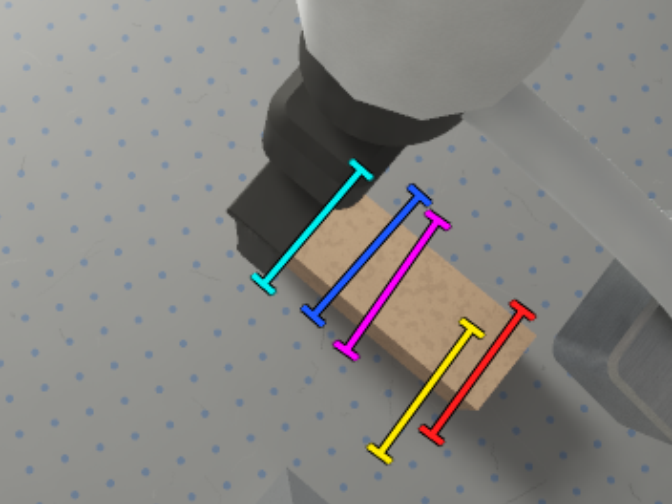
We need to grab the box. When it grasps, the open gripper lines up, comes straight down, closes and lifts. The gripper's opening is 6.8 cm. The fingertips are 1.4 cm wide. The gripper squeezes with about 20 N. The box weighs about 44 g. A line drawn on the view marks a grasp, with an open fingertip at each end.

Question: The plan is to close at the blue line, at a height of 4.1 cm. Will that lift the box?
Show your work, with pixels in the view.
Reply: Open fingertips: (313, 315) and (419, 195)
Way in: clear.
Between the pads: nothing. They close 0.2 cm short of it.
Answer: No.
